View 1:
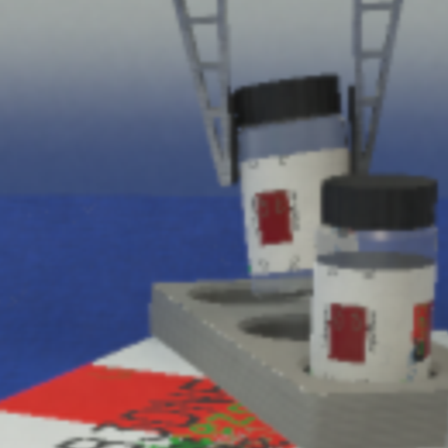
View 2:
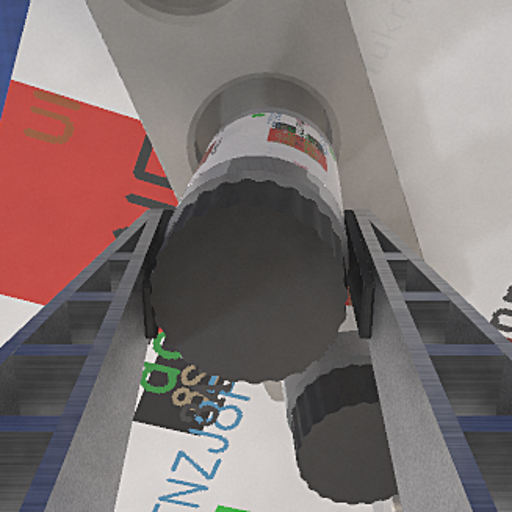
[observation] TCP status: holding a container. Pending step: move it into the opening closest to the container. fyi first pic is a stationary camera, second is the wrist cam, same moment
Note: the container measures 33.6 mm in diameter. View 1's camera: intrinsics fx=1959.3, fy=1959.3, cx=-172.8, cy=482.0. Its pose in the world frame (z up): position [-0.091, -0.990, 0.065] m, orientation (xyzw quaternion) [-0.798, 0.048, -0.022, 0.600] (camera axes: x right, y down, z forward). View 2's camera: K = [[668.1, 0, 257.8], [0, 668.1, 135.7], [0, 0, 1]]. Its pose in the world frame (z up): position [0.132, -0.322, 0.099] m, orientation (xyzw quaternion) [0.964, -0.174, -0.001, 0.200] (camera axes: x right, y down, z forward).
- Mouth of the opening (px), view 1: (303, 327)
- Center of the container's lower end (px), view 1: (307, 292)
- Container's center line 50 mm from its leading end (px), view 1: (291, 133)
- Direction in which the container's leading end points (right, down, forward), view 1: [0.13, 0.99, 0.11]
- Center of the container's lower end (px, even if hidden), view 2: (270, 169)
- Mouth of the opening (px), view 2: (264, 146)
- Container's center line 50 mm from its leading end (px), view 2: (255, 254)
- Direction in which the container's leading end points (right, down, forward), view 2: [0.07, -0.26, 0.96]
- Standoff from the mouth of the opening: 11.4 mm
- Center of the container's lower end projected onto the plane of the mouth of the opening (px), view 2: (267, 151)
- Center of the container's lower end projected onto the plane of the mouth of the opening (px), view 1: (305, 328)
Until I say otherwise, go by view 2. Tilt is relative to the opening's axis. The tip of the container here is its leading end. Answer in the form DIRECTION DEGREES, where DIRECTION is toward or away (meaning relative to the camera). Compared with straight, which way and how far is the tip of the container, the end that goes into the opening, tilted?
away 9
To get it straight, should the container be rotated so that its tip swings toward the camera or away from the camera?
Toward the camera
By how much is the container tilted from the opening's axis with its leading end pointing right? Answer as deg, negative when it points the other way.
+7
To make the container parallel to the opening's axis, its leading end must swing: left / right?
Left
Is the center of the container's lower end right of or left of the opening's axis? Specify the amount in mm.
Right, 0.5 mm
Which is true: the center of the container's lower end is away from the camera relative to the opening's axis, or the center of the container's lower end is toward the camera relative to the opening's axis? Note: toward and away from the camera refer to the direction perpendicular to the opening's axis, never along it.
Away
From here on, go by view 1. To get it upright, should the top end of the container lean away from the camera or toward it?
toward
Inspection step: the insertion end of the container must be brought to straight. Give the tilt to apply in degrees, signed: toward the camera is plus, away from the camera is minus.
-8°
